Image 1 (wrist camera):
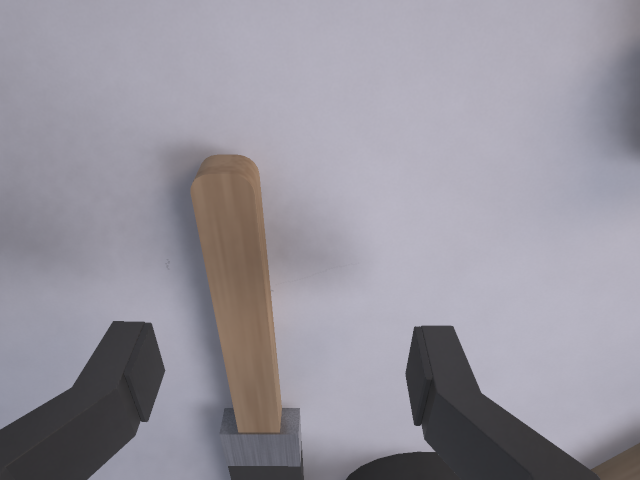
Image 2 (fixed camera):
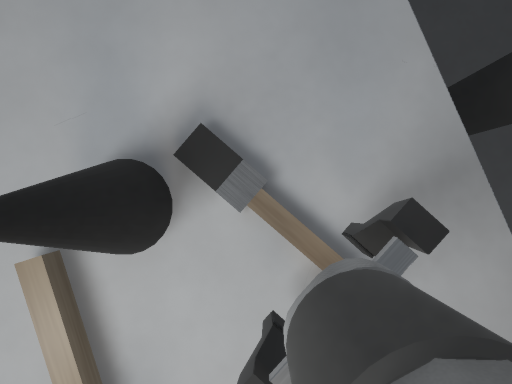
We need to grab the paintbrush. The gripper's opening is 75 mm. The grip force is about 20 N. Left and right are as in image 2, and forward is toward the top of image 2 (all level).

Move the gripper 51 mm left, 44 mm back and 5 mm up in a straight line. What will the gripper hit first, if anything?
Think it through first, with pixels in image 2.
Path of the gripper's tip: (317, 281) to (248, 345)
Height above the table: 31 mm to 37 mm
Nothing is in the way.
Answer: Nothing
